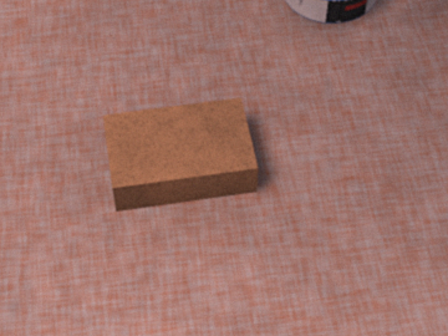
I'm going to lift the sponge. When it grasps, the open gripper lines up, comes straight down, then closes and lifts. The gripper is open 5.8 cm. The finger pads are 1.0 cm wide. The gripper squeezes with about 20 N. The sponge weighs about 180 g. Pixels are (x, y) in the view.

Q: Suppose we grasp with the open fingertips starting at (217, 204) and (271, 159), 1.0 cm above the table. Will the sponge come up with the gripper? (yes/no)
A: no
